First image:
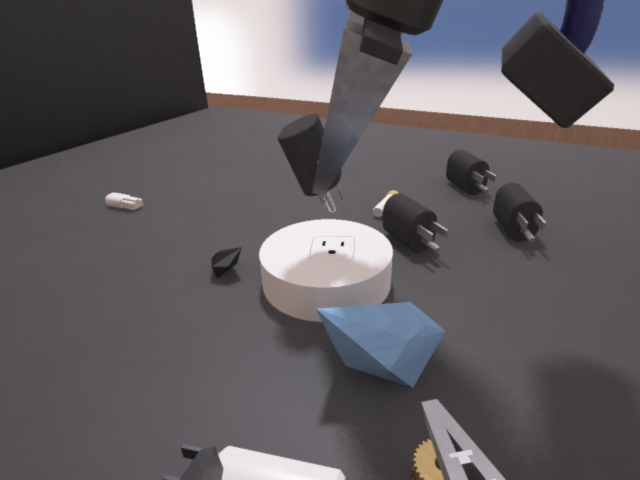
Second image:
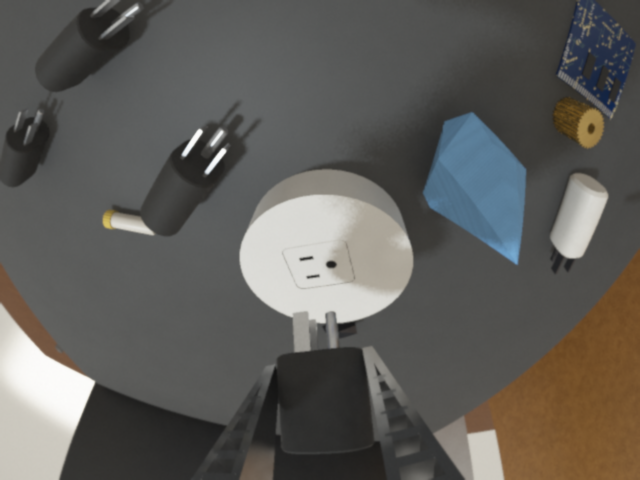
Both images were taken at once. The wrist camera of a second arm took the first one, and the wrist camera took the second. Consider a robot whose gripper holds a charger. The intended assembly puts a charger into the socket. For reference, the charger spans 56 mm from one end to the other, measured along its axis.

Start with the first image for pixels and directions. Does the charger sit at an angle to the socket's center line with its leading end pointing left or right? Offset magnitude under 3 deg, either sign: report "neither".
Right
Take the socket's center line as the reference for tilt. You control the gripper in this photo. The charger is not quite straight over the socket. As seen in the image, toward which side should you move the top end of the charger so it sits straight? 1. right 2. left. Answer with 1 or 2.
1
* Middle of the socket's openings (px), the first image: [332, 247]
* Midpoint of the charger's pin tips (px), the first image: [333, 205]
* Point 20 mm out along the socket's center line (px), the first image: [332, 220]
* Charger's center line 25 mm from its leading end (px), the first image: [318, 171]
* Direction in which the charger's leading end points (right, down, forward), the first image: [0.39, 0.80, 0.45]
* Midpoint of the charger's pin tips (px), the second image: [316, 314]
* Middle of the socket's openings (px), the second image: [319, 266]
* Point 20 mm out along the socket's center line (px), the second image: [317, 296]
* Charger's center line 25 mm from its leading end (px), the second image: [321, 373]
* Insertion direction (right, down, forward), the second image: [0.05, -0.62, 0.79]
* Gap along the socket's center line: 31 mm
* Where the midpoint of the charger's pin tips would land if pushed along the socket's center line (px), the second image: [320, 264]
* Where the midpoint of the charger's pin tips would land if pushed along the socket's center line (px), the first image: [334, 248]
